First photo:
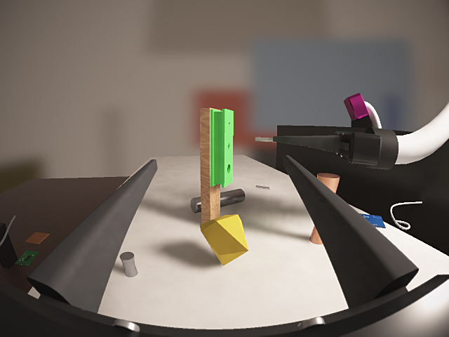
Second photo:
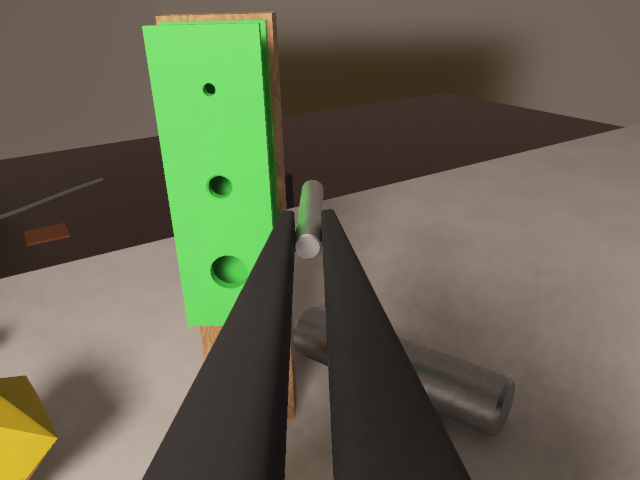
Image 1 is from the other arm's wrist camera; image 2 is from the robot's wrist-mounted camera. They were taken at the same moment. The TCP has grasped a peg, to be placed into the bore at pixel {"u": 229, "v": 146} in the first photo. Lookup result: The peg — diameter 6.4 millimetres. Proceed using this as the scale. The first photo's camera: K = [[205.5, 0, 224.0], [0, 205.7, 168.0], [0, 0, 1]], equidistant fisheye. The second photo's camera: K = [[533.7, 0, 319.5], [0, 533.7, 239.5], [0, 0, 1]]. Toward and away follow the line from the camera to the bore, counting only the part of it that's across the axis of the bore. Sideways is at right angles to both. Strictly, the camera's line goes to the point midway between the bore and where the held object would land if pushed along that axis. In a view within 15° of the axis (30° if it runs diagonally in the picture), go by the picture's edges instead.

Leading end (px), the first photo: [255, 139]
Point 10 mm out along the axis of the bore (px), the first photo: [235, 146]
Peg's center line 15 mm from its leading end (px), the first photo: [264, 139]
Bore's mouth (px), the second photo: [219, 187]
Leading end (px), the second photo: [312, 189]
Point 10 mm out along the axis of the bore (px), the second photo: [214, 197]
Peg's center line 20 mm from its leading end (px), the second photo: [310, 215]
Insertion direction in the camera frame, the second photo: [0.02, -0.42, 0.91]
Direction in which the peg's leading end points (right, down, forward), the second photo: [0.02, -0.42, 0.91]
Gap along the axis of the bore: 32 mm
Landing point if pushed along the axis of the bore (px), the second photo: [315, 158]
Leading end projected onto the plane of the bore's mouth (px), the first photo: [236, 138]

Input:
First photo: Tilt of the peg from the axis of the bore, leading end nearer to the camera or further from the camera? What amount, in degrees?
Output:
0°

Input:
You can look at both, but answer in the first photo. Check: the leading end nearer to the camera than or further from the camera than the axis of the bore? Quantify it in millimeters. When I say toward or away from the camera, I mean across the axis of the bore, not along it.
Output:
34 mm further
